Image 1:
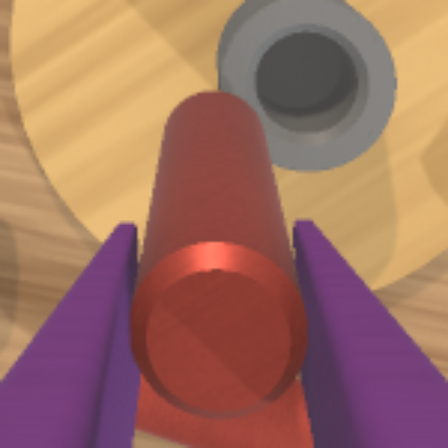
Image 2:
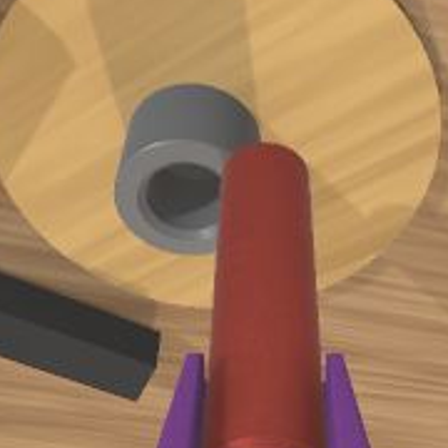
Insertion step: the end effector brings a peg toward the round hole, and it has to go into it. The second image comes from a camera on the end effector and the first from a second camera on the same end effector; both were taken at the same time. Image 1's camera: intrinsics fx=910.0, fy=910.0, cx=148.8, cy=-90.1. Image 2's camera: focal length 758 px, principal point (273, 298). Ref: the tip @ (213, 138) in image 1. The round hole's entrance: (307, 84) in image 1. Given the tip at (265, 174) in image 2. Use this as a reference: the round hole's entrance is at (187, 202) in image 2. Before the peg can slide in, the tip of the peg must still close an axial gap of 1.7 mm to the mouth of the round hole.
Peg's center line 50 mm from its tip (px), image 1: (216, 249)
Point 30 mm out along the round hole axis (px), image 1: (330, 129)
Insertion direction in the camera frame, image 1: [0.06, -0.03, 1.00]
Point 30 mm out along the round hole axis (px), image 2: (174, 301)
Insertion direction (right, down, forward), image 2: [0.00, -0.71, 0.70]
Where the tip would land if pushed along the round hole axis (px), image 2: (265, 169)
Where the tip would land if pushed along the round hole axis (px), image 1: (213, 135)
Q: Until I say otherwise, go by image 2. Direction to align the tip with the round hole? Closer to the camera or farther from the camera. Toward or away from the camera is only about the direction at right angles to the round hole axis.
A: Farther
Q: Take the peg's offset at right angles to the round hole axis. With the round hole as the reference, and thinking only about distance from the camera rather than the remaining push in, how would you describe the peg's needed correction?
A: Further from the camera
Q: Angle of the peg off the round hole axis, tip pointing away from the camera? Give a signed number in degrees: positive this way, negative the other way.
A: -0.2
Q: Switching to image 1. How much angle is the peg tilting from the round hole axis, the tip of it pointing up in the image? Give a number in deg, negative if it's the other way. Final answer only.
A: -0.2
